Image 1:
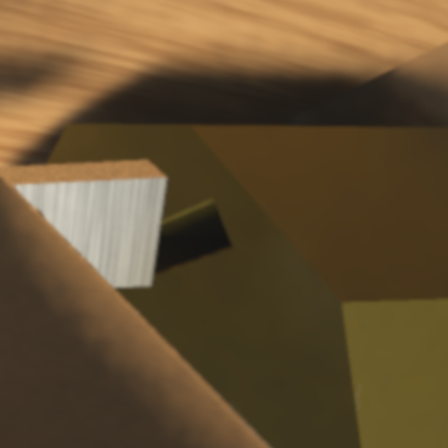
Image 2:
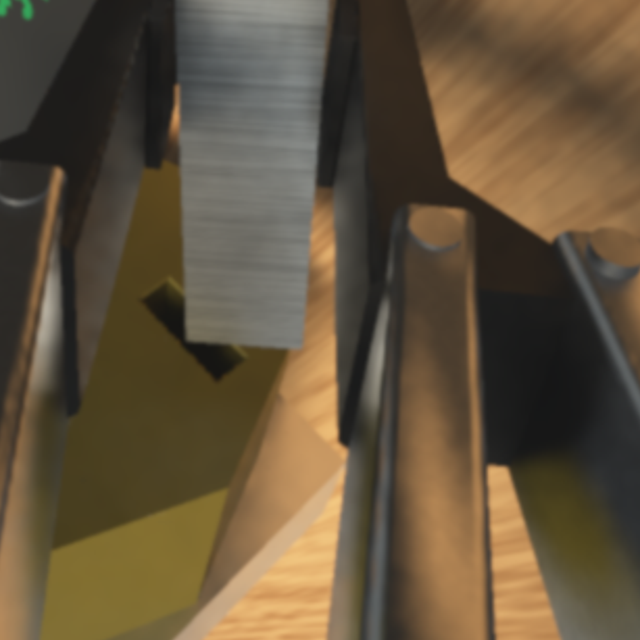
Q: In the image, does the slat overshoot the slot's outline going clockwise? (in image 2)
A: No.
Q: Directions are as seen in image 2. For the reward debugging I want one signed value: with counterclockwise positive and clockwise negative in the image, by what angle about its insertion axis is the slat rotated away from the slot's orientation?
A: 40°
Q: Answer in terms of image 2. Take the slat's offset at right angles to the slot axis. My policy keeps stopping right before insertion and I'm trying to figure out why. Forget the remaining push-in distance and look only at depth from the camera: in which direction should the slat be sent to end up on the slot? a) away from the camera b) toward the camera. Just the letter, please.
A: a
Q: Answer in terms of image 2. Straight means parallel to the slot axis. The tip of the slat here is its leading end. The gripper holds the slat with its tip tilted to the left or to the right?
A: The tip is tilted to the right.
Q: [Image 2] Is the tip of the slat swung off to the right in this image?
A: Yes.
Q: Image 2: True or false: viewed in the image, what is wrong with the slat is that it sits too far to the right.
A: True
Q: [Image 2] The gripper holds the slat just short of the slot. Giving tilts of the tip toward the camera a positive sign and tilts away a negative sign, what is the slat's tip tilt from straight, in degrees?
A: +6°
